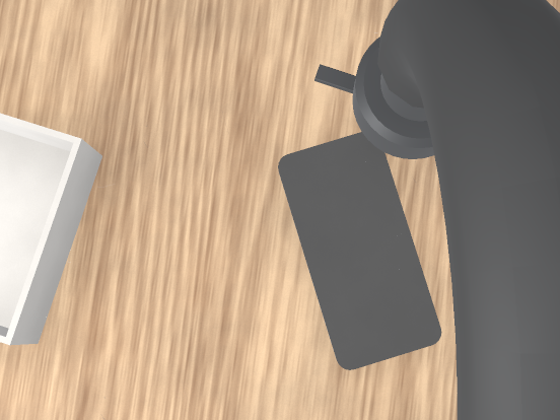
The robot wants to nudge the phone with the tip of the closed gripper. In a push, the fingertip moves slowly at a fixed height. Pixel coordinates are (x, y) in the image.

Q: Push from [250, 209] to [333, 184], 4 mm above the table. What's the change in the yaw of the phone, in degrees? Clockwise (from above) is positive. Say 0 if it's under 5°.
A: 22
